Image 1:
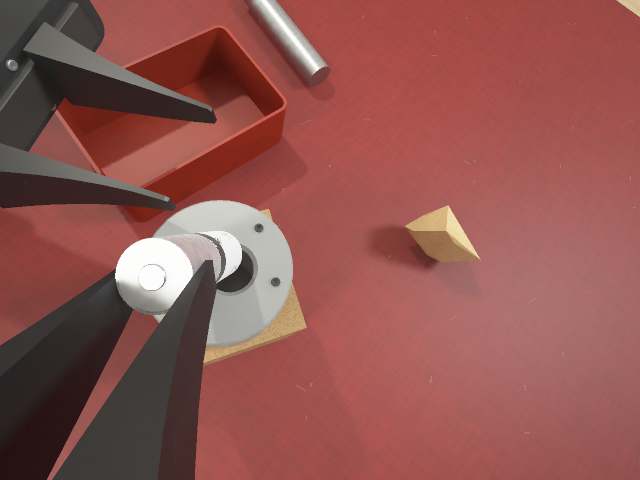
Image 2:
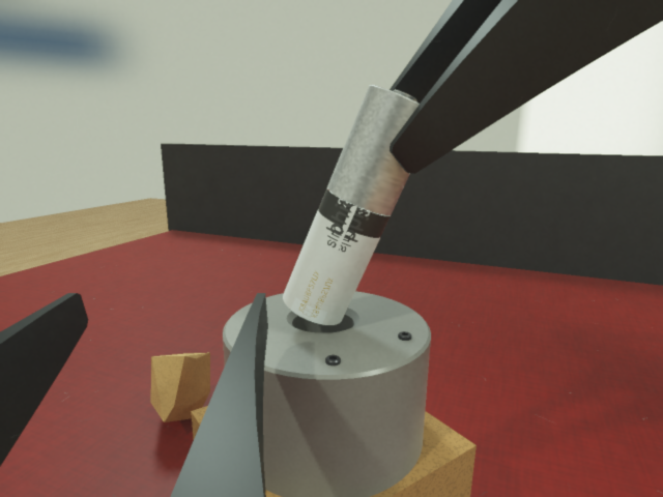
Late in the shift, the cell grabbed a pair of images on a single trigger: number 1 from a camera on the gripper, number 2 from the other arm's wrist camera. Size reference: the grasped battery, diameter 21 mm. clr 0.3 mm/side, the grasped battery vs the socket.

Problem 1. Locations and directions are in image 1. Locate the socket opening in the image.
(230, 268)

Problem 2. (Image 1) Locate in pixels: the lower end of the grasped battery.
(218, 254)

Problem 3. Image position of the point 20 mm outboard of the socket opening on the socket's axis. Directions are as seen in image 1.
(228, 257)

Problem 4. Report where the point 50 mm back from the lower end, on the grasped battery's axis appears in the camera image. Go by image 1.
(179, 267)

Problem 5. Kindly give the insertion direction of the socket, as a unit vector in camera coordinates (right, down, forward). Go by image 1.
[-0.17, 0.31, 0.94]

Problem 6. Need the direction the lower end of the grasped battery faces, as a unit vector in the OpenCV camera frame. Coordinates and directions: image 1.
[0.00, -0.03, 1.00]

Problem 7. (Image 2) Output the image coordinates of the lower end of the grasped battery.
(312, 307)

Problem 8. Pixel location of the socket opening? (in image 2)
(323, 317)

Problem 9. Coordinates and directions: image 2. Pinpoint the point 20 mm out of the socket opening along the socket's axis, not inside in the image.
(323, 261)

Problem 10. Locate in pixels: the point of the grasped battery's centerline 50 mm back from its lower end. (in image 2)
(374, 165)

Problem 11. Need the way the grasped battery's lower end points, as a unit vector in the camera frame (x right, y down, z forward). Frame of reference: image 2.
[-0.38, 0.87, 0.30]

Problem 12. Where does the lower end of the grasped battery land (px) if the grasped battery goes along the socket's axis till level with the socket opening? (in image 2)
(312, 324)

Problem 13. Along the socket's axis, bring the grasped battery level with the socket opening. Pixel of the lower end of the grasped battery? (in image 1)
(219, 257)

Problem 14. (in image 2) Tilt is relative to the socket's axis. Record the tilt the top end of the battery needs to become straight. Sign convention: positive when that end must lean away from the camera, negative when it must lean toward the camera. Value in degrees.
4°

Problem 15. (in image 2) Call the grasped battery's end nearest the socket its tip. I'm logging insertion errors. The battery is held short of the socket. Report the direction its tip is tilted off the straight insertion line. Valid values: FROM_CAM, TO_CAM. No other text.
FROM_CAM

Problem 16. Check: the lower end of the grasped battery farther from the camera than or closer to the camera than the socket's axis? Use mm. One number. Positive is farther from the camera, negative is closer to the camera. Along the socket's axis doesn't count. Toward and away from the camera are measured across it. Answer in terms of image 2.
-6.2

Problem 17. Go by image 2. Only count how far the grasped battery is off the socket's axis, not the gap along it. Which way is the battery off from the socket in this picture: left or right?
left

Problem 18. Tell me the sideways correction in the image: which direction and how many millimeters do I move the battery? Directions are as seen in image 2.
Right, 3.6 mm

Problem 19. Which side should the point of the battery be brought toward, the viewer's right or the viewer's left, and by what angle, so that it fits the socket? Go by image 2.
The viewer's right, 22°

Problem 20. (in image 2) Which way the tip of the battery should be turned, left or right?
It should be turned to the right.
